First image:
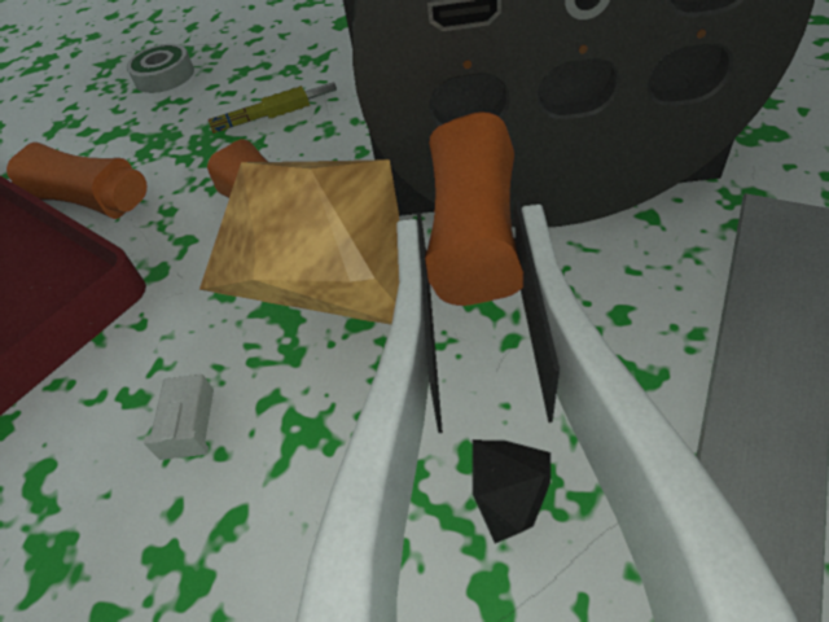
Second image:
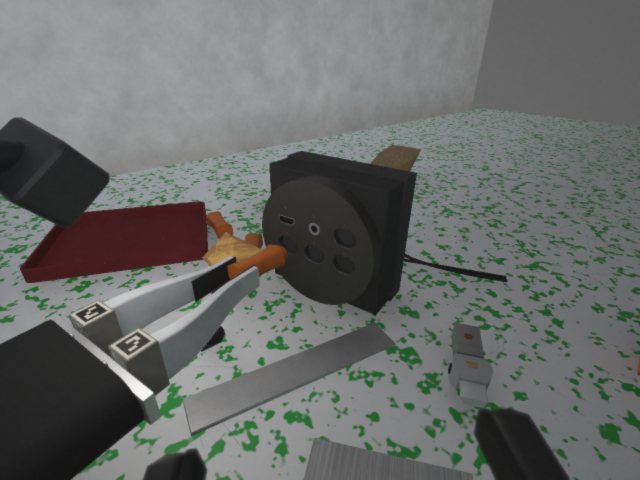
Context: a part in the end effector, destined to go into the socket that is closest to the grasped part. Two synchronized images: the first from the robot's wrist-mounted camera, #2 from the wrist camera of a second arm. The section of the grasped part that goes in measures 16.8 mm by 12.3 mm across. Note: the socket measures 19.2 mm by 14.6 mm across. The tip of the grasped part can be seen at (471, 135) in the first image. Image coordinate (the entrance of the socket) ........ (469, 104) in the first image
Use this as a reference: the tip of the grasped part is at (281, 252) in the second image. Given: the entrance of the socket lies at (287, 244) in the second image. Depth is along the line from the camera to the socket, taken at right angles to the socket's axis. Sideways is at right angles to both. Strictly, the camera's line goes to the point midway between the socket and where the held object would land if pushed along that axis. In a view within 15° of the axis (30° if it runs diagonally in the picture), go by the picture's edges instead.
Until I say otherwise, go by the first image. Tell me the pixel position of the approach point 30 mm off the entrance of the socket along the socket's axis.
(483, 178)

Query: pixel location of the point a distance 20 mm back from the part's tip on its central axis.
(472, 187)

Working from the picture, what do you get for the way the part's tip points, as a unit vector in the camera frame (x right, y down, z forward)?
[0.05, -0.78, 0.62]

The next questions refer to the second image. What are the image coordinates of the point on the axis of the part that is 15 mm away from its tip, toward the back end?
(267, 259)

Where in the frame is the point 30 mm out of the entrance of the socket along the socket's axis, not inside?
(263, 260)

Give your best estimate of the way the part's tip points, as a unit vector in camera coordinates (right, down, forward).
[0.64, -0.36, 0.68]

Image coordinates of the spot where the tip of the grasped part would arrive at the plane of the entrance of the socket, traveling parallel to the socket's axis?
(287, 248)

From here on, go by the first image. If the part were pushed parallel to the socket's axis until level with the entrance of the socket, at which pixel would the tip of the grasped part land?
(468, 116)

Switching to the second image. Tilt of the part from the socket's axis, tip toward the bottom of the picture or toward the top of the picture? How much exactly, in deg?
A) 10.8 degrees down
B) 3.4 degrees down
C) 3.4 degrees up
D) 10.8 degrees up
B

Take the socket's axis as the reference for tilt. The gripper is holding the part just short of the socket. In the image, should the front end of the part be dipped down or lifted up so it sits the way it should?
up

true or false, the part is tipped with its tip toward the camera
true

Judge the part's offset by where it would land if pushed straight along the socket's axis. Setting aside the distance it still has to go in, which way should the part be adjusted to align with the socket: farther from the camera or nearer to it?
Nearer

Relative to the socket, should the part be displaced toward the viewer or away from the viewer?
Toward the viewer

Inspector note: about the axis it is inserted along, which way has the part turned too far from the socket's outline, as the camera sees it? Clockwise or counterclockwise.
counterclockwise

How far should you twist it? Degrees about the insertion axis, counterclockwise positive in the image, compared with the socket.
-15.1

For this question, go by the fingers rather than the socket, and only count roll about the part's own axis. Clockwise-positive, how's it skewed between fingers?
-15.1°

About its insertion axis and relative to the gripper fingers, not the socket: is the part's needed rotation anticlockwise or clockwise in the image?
clockwise
